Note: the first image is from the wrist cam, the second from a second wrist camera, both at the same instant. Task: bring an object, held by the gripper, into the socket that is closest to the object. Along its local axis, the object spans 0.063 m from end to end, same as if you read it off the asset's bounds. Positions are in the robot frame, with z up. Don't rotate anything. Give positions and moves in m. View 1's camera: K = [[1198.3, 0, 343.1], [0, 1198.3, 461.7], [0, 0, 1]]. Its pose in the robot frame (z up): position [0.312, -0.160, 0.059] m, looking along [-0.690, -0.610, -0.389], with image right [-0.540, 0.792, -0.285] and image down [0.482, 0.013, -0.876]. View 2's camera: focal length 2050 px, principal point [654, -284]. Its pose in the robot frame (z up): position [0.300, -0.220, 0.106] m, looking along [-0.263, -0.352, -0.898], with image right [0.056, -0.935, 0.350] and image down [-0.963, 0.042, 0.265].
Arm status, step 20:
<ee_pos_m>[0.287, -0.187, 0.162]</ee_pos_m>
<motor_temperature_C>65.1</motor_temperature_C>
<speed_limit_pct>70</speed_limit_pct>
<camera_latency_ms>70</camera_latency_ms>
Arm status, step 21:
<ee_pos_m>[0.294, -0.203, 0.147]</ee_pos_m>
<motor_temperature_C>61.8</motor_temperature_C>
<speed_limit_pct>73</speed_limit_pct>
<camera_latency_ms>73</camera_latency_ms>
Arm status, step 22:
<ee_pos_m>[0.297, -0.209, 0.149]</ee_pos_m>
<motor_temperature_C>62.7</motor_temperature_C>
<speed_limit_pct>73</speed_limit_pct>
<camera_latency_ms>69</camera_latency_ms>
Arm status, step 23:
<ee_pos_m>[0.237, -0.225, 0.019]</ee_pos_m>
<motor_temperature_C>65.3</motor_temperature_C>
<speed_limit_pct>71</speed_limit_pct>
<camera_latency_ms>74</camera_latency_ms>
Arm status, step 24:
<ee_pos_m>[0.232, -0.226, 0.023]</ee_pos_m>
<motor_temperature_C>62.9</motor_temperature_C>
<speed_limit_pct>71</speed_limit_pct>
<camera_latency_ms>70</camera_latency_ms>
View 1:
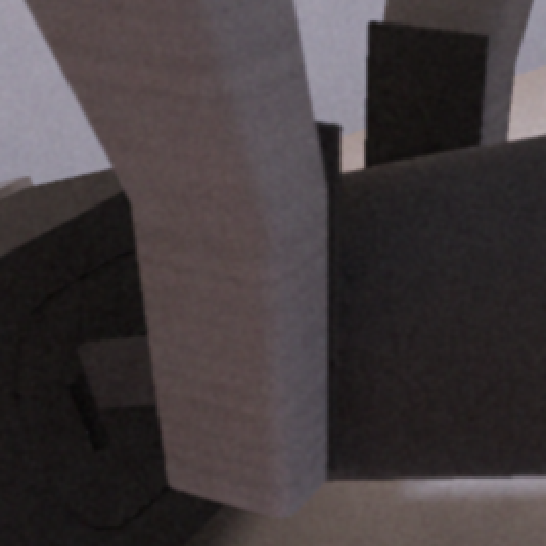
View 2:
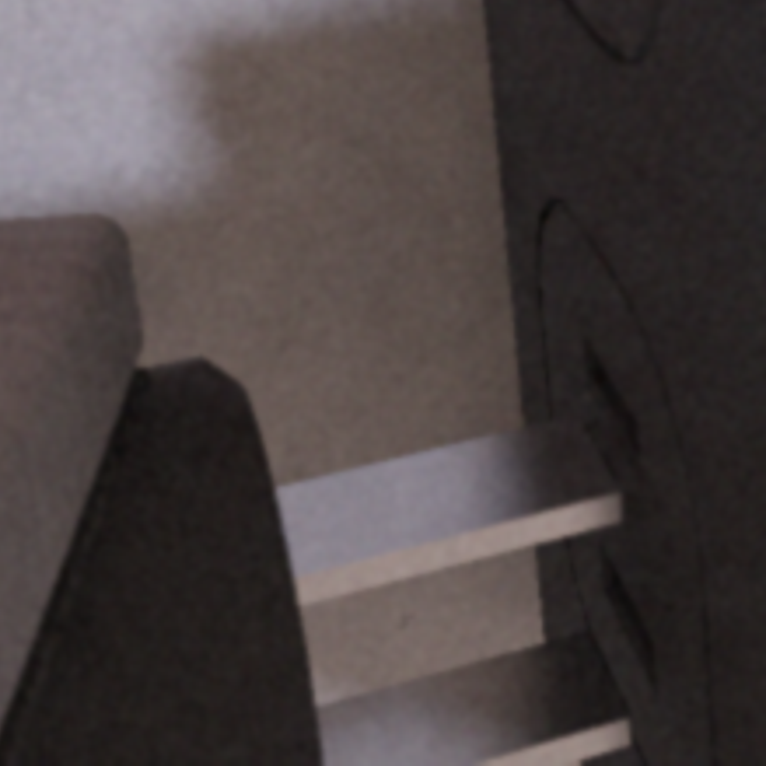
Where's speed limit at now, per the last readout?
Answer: 71%

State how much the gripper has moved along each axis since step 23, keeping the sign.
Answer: [-0.005, -0.001, 0.004]
